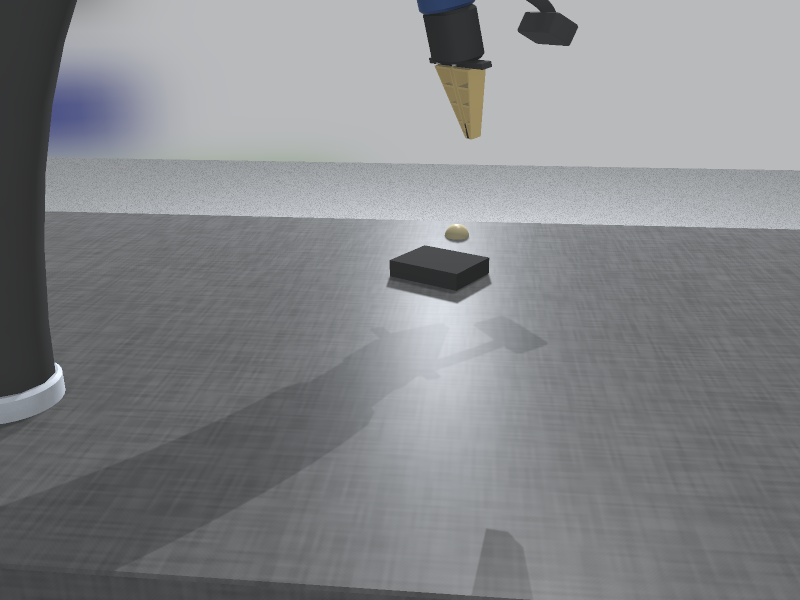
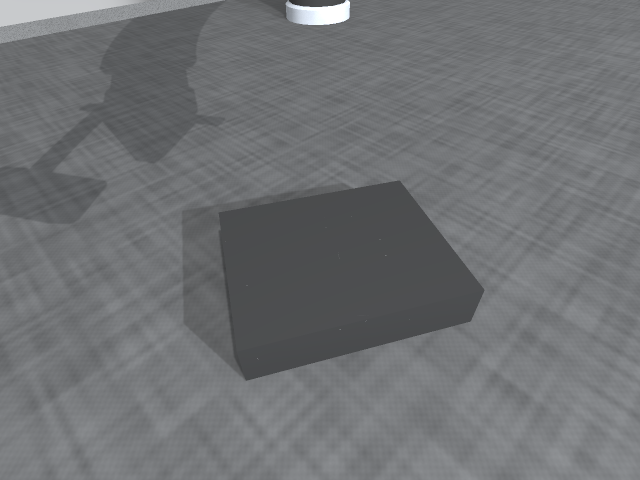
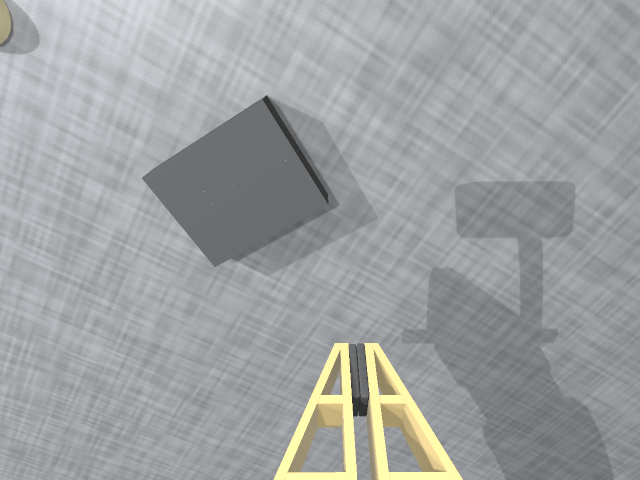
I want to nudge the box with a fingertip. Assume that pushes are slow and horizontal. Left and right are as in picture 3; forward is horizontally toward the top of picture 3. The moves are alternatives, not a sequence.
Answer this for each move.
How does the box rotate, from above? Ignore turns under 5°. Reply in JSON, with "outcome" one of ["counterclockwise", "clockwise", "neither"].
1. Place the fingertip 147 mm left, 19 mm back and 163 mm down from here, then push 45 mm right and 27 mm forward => {"outcome": "clockwise"}
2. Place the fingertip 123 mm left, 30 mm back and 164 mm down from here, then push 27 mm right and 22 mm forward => {"outcome": "clockwise"}
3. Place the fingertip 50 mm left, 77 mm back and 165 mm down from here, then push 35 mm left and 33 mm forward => {"outcome": "clockwise"}
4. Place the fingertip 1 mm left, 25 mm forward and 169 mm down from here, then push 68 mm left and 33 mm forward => {"outcome": "counterclockwise"}
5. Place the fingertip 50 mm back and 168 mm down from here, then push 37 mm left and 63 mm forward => {"outcome": "counterclockwise"}
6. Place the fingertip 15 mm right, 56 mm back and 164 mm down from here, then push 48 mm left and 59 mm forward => {"outcome": "counterclockwise"}
